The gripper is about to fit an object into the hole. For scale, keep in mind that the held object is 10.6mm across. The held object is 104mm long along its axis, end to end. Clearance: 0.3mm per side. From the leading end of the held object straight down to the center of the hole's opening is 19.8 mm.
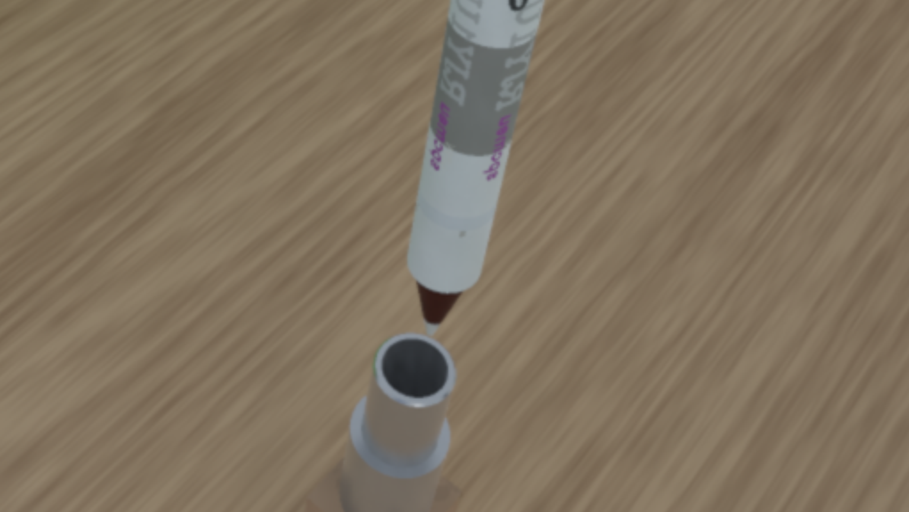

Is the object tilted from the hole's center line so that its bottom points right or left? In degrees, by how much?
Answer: right, 1°
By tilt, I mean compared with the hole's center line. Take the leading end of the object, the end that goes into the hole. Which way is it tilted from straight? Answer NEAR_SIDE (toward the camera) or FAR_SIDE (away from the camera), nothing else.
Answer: NEAR_SIDE
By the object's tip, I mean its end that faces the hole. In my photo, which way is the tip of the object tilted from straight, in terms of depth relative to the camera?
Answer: Toward the camera
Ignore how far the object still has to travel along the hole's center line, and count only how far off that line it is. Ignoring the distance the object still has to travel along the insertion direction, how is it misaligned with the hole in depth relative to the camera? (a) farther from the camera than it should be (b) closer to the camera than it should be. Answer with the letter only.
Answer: b
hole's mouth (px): x=414, y=367
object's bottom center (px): x=430, y=332
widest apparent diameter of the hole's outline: 68 px
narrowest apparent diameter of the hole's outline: 58 px
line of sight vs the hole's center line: 31°
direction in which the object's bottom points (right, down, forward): [-0.02, 0.75, 0.66]
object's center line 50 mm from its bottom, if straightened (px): x=483, y=113
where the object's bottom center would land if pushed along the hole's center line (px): x=414, y=397
